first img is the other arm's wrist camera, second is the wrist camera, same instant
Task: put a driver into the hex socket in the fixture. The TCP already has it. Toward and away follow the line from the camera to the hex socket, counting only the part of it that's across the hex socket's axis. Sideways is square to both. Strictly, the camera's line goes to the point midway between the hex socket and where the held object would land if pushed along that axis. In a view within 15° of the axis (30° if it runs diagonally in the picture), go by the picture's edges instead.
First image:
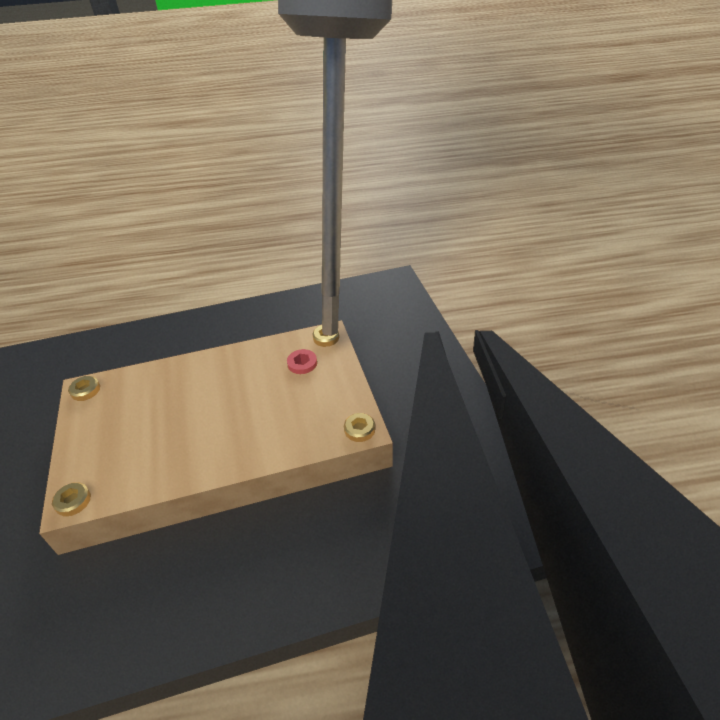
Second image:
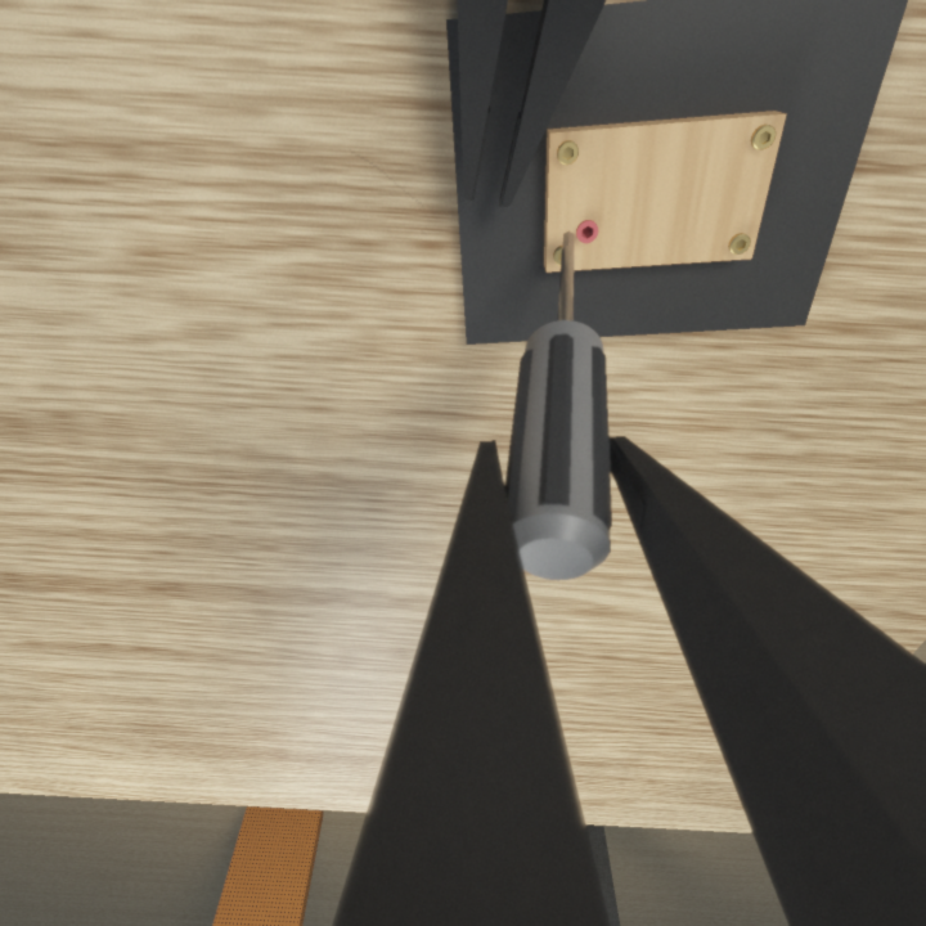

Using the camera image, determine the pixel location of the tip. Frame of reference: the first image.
(329, 332)

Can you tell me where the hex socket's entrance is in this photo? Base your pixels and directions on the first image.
(301, 359)

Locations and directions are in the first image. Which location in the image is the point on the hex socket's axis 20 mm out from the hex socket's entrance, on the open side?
(290, 291)

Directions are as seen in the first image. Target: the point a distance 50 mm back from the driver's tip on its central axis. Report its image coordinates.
(333, 93)

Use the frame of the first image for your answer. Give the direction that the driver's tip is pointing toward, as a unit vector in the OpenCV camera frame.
[-0.04, 0.85, 0.53]

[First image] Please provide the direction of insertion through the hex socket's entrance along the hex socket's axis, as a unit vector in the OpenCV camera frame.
[0.05, 0.72, 0.69]

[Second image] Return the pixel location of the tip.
(568, 236)

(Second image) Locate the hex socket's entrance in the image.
(587, 232)

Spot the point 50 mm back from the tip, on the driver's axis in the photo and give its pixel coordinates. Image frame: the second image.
(564, 326)

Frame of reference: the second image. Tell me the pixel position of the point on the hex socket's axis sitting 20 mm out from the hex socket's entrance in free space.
(598, 251)

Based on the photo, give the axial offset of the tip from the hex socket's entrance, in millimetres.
7 mm

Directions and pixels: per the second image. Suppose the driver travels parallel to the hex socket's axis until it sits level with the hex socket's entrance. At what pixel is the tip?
(565, 230)

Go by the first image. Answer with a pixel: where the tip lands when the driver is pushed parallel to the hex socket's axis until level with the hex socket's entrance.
(332, 355)

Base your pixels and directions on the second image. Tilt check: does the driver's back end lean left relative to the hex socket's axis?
Yes

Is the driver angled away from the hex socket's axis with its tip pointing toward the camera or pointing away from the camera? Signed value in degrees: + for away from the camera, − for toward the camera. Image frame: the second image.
-5

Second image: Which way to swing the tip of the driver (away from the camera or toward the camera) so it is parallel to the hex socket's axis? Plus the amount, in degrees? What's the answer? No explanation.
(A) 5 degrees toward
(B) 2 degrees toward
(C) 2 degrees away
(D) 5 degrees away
D

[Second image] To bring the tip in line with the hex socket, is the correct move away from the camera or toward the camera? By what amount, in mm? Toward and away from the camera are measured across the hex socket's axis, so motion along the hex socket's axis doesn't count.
Away, 5 mm

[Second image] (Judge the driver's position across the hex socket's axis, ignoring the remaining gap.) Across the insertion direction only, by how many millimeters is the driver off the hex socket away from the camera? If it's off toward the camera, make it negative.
-5 mm
